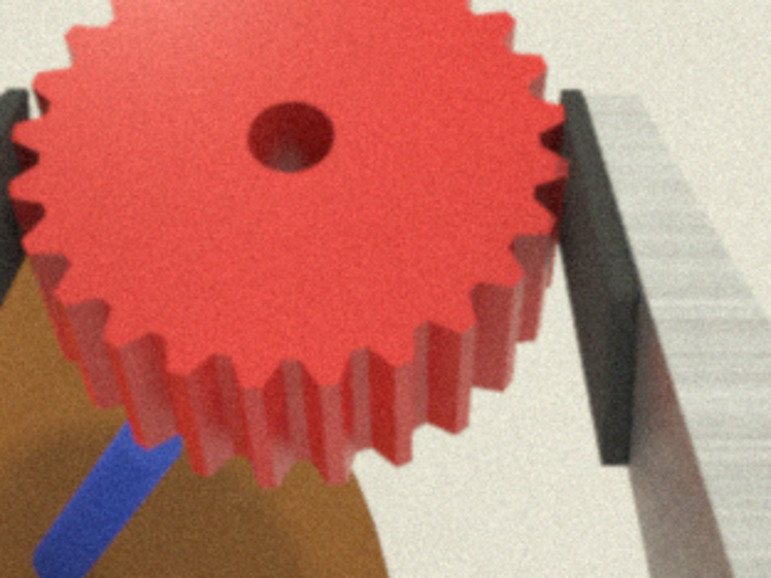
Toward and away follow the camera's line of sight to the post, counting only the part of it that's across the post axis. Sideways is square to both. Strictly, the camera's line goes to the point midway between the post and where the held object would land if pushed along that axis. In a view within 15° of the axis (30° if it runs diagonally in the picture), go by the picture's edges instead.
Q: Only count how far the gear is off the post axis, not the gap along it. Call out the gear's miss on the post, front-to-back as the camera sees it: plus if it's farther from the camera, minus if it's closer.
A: -5.7 mm

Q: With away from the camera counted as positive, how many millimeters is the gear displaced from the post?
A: -5.7 mm

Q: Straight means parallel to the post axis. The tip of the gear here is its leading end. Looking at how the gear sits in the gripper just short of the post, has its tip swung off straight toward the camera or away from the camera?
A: Its tip has swung 17° away from the camera.

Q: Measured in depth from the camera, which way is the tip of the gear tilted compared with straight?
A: Away from the camera

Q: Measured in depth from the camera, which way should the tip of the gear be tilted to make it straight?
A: Toward the camera

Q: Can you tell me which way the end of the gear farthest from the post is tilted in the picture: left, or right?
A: Left
